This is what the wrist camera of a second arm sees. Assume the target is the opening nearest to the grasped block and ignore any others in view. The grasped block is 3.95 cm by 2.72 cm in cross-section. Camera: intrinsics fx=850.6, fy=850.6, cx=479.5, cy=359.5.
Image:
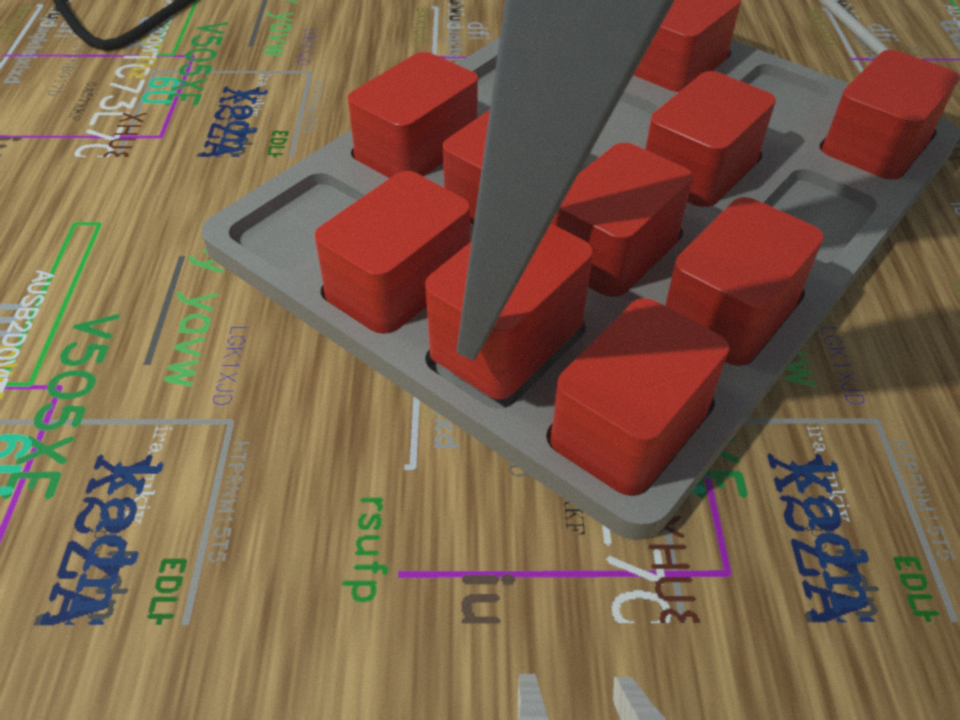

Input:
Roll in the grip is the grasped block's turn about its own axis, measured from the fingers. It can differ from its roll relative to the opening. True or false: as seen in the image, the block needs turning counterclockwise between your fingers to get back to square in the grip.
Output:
True
